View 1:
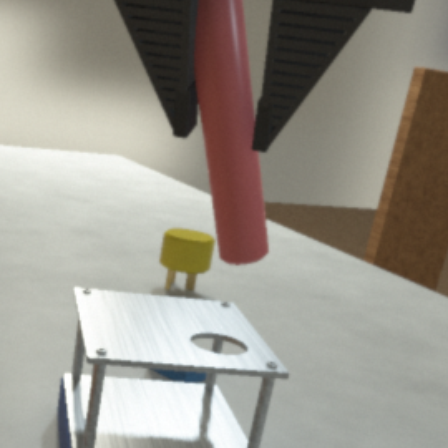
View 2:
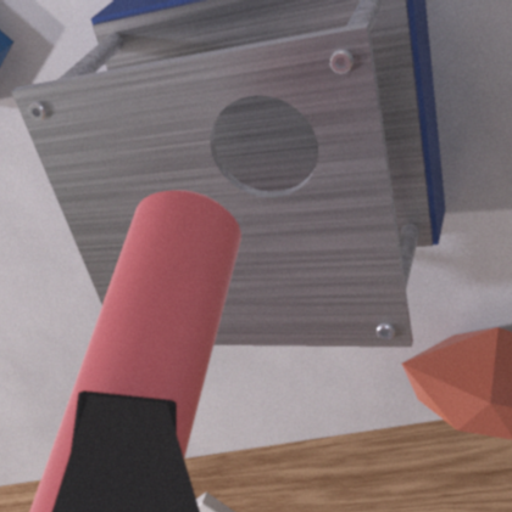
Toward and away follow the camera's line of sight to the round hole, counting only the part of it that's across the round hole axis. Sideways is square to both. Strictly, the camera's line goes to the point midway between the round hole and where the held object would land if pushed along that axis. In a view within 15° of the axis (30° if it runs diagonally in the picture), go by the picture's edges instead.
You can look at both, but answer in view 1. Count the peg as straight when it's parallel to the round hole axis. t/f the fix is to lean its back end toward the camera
false

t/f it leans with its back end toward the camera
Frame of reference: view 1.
true

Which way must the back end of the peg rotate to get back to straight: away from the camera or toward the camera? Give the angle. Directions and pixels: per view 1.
Away from the camera, 6°

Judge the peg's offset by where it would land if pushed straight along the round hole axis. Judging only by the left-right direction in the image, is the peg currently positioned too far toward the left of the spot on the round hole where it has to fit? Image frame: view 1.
No

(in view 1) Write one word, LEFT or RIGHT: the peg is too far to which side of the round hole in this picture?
RIGHT

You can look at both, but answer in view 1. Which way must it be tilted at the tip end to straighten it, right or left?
left

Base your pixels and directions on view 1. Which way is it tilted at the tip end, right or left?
right

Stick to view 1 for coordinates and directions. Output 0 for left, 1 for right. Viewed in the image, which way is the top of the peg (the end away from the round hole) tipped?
0

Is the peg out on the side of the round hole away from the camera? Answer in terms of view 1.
Yes

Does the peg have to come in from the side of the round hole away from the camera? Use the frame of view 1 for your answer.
Yes
